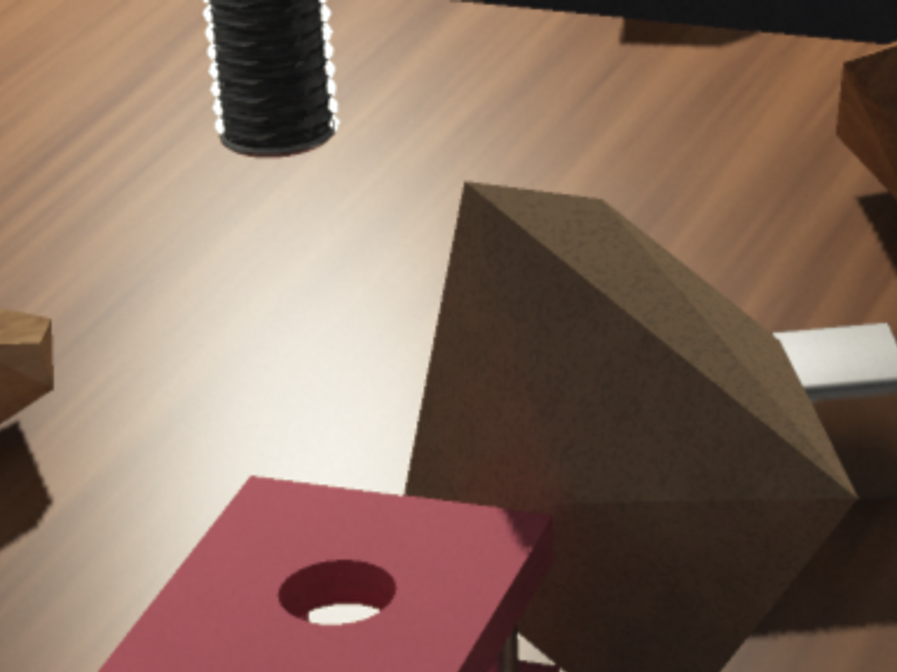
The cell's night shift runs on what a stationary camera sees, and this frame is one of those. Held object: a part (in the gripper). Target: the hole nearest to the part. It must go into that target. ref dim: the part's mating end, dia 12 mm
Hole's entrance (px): [337, 591]
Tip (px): [278, 134]
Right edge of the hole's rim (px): [396, 586]
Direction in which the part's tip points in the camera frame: [0.08, 0.84, 0.53]
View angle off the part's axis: 66°
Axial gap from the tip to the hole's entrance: 54 mm
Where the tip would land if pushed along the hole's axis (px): [321, 597]
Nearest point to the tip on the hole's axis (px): [295, 129]

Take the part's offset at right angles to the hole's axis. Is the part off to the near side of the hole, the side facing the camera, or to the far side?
near
